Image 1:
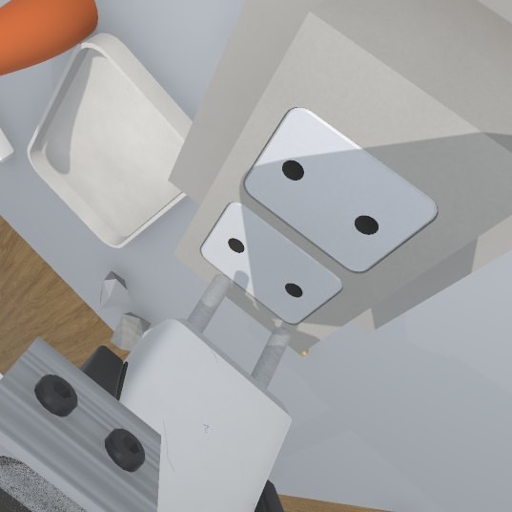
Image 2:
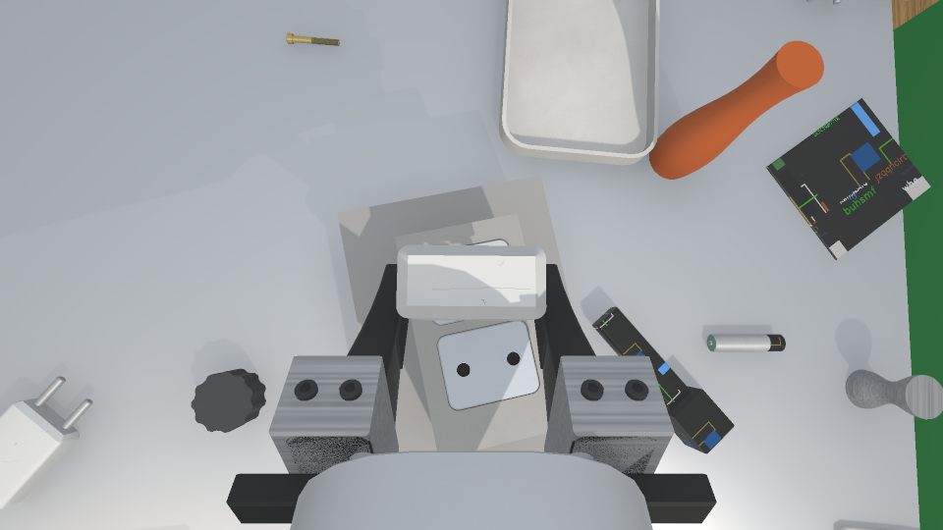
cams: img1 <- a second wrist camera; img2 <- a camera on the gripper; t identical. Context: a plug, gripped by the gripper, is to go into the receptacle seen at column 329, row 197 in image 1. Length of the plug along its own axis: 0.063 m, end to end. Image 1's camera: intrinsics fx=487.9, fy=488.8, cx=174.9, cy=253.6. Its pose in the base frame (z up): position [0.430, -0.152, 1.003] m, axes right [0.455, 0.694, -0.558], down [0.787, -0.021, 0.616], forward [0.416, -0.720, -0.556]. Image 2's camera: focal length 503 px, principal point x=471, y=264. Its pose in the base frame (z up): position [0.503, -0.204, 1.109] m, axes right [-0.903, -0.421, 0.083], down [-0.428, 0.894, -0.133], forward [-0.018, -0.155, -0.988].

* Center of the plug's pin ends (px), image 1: x=253, y=306
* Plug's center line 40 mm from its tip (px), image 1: x=167, y=461
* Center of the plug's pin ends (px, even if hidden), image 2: x=471, y=297
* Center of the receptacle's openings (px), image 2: x=488, y=364
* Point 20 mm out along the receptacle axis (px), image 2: x=495, y=368
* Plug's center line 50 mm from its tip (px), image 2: x=471, y=285
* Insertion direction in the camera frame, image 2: [-0.08, 0.13, 0.99]
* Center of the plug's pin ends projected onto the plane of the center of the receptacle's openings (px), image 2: x=467, y=300
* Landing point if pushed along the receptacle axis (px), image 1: x=284, y=261
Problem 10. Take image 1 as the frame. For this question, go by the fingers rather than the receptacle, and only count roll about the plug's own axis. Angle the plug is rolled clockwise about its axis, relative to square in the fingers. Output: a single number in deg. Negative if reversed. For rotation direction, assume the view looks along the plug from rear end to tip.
0.5
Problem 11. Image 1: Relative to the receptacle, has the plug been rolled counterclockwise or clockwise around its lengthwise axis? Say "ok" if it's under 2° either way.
Clockwise
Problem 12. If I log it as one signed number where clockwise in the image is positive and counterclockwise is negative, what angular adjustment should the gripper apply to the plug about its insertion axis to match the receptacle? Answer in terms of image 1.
-12.5°
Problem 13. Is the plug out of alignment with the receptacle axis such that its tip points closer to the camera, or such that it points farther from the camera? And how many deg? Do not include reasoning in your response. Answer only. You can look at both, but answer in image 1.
Closer, 0.7°
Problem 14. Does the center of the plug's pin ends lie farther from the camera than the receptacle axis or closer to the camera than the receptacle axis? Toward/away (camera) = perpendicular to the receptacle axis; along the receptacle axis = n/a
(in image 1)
Farther
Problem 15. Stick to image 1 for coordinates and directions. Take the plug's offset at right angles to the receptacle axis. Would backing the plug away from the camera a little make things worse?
Yes
